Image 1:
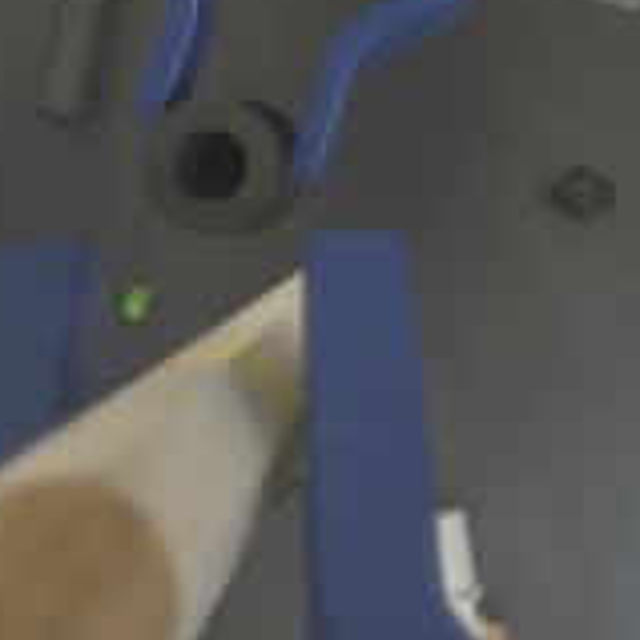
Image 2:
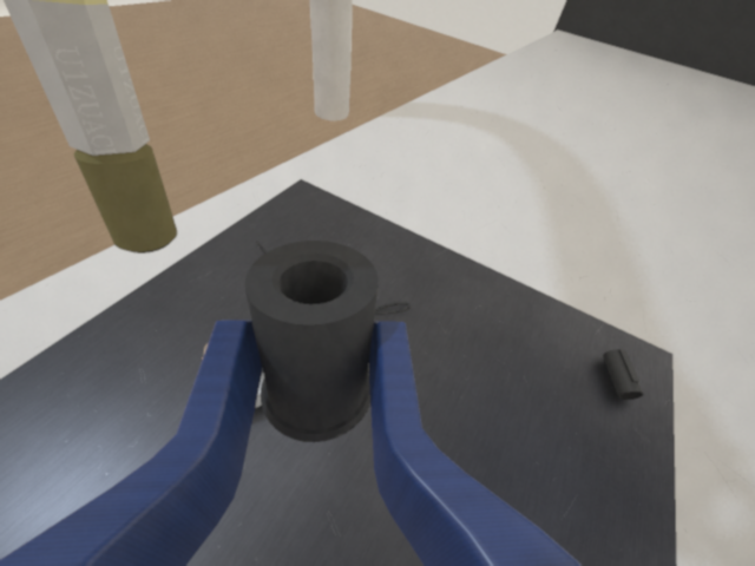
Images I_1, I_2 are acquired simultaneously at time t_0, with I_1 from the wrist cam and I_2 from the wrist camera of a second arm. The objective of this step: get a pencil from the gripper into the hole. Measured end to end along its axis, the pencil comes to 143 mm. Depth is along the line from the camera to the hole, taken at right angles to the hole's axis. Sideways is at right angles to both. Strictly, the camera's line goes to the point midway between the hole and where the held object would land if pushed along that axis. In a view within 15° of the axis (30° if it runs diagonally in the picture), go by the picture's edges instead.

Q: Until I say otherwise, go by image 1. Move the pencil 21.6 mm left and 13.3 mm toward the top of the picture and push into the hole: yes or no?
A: Yes. It's already straight, so go ahead.
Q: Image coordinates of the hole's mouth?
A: (209, 165)
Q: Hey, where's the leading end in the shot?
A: (367, 264)
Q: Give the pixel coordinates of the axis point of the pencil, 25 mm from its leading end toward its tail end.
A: (352, 281)
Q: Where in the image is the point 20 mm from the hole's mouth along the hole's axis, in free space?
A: (179, 164)
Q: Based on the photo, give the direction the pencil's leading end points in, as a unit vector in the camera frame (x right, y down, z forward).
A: [0.02, 0.06, 1.00]
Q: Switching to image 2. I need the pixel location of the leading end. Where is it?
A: (148, 241)
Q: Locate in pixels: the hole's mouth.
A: (313, 276)
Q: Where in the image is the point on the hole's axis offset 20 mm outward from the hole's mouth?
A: (307, 132)
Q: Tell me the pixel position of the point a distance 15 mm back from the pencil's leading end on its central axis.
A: (109, 137)
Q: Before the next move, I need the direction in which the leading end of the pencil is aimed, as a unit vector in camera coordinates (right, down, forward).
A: [-0.11, 0.76, 0.64]
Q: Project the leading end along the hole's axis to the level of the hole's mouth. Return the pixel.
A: (150, 246)
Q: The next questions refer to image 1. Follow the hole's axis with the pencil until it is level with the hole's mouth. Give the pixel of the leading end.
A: (368, 263)
